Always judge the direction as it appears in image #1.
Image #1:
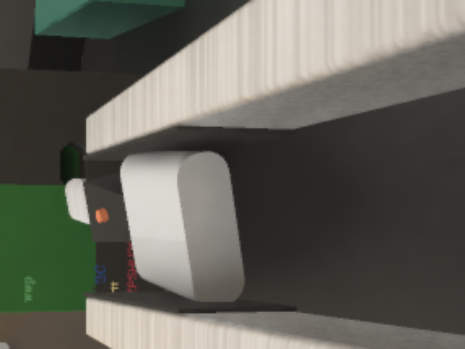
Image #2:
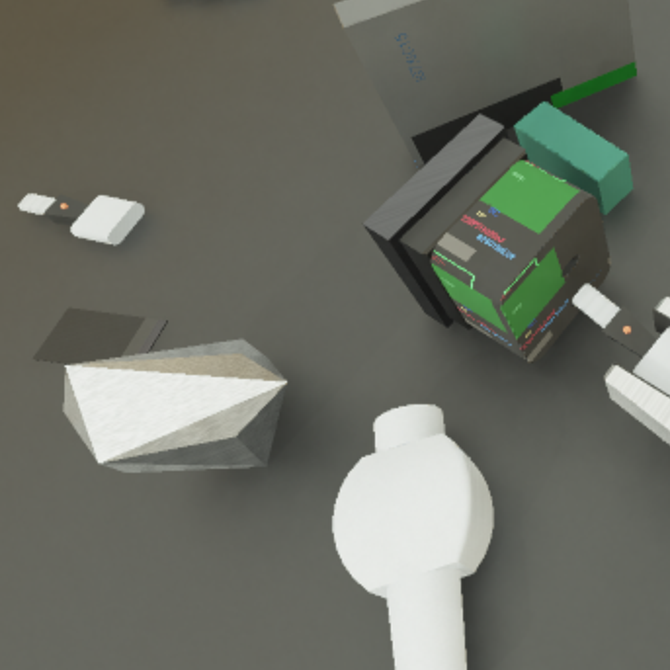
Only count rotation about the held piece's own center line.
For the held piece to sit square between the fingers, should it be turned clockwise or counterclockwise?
clockwise
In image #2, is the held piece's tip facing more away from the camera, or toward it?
away
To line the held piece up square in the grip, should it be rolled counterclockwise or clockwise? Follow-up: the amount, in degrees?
13.4° clockwise
